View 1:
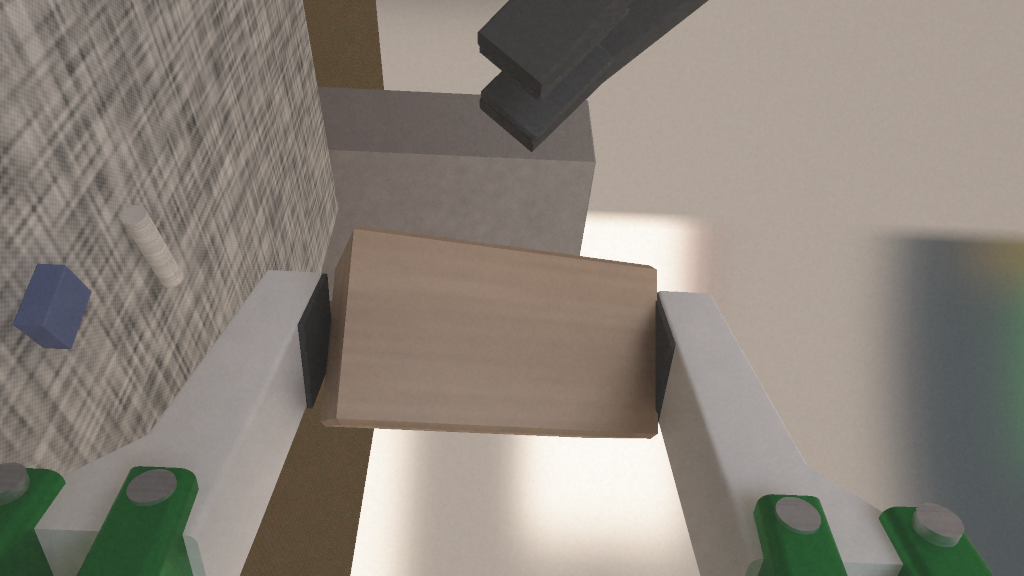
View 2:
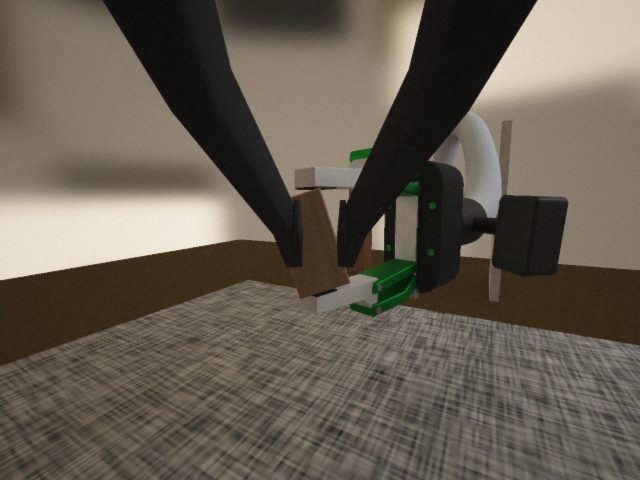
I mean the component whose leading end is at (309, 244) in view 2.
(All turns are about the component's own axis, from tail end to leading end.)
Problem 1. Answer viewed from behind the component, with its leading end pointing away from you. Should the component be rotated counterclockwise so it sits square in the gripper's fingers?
Yes
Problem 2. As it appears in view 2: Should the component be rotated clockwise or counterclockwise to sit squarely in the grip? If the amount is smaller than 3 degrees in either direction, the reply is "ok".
Clockwise
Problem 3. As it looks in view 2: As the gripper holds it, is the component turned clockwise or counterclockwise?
Counterclockwise
